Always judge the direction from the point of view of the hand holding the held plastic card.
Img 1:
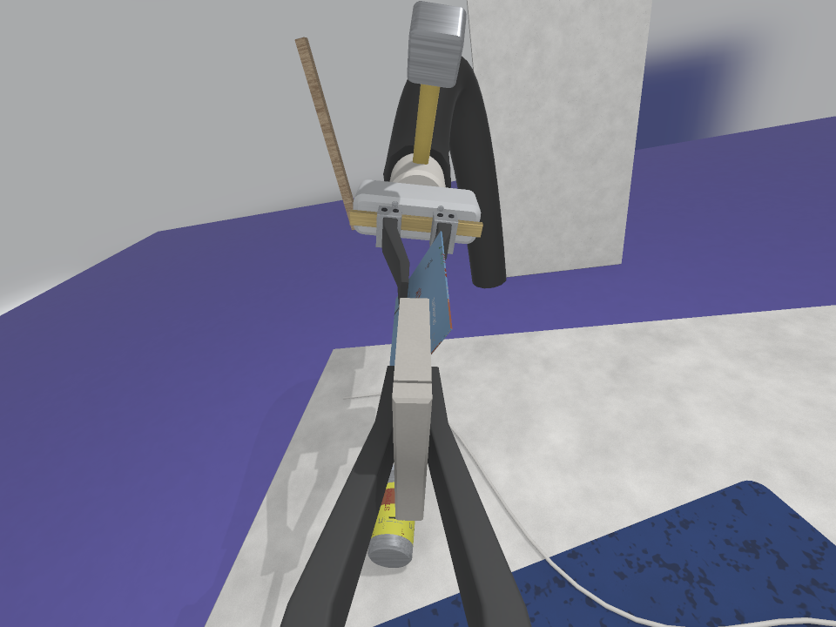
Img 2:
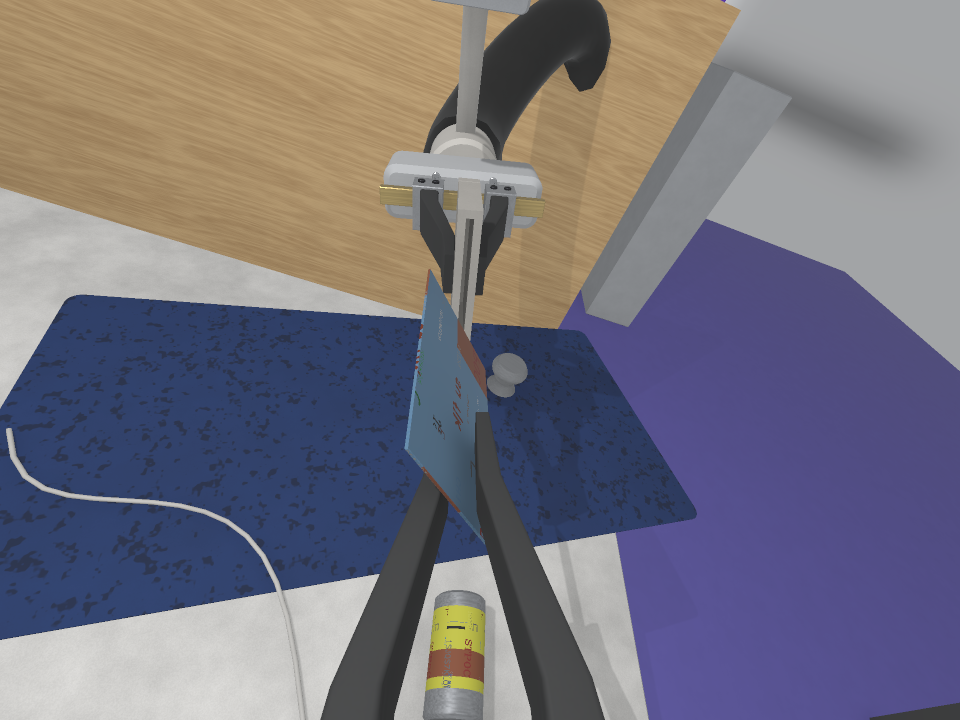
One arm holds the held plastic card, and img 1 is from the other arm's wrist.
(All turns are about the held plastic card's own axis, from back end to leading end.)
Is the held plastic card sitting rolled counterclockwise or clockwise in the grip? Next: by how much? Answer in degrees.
counterclockwise, 24°
